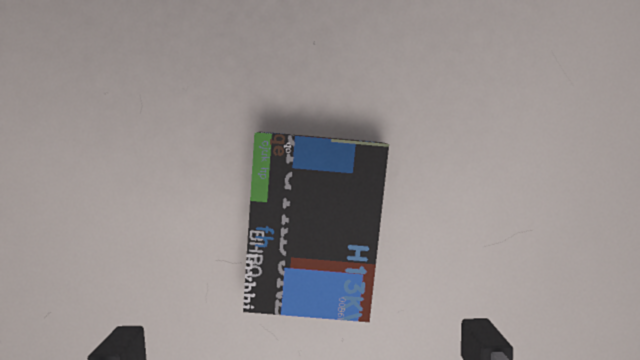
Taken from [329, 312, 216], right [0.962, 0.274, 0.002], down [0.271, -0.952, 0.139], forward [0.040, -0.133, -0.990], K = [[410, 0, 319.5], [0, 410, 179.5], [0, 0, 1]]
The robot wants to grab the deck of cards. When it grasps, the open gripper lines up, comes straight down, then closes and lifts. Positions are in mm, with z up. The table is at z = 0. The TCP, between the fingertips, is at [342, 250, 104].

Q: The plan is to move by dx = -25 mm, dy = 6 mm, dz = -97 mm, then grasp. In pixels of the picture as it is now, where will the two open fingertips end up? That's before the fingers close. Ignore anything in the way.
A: [180, 222] and [356, 218]

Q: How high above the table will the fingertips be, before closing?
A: 6 mm

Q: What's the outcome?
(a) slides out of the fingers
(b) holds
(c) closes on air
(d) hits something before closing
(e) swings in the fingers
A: d
